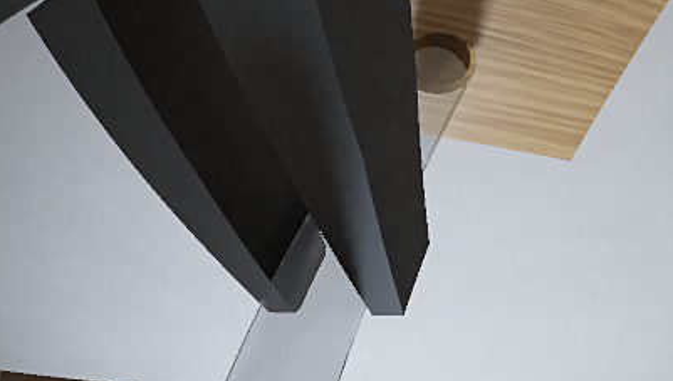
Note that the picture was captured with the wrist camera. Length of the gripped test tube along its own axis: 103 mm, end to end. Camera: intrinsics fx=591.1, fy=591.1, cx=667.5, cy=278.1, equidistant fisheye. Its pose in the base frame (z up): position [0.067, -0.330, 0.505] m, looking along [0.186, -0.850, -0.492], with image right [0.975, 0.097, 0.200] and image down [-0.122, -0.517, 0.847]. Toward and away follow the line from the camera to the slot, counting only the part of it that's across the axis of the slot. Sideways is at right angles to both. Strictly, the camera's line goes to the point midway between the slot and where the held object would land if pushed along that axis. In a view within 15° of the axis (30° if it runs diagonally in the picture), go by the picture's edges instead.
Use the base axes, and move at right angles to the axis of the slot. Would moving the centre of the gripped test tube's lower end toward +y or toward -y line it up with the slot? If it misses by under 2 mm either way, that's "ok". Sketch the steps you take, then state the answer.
Move to the right ≈ -0.3 mm, along [0.97, -0.26, 0.00]
Move away from the viewer ≈ 1.0 mm, along [-0.26, -0.97, 0.00]
y: -0.3 × -0.26 + 1.0 × -0.97 = -0.9 mm
=> ok

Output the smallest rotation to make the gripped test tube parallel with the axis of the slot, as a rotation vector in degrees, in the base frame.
[11, 12, 0]

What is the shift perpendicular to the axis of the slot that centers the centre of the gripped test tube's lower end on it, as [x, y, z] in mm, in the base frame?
[-0.5, -0.9, 0.0]

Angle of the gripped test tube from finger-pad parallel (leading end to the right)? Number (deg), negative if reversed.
0

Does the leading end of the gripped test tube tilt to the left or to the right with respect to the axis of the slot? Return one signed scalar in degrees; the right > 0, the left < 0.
15

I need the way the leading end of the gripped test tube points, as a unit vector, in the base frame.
[0.21, -0.18, -0.96]

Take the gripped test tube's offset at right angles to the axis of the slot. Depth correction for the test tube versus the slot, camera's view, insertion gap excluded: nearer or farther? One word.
farther

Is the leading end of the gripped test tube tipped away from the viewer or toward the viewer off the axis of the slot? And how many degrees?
7° away

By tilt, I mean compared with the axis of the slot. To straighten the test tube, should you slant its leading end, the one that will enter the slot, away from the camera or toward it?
toward

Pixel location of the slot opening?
(437, 63)

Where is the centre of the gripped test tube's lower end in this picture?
(437, 74)

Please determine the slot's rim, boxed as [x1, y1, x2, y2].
[404, 37, 470, 89]

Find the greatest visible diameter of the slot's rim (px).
65

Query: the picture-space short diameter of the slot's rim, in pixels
52

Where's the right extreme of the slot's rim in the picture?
(470, 66)

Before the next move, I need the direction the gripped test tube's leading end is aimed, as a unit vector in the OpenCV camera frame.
[0.00, -0.75, 0.67]

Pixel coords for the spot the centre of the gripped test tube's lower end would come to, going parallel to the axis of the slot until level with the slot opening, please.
(438, 61)
